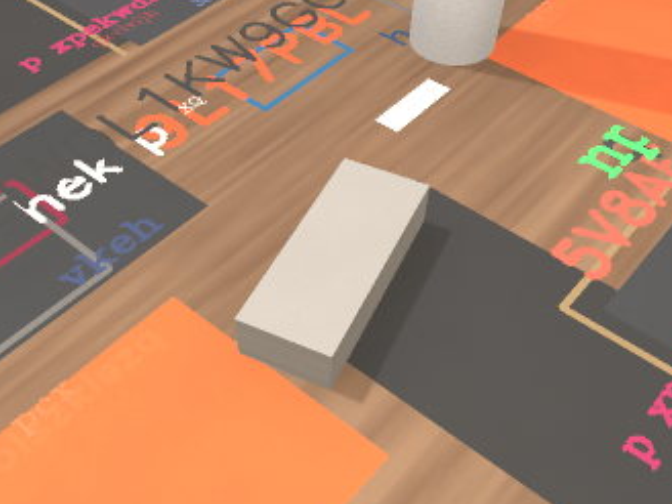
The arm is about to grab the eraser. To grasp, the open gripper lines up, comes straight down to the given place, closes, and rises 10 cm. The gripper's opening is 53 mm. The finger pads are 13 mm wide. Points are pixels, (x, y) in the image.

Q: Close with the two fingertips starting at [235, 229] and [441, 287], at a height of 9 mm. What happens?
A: It's held firmly, and lifts cleanly.
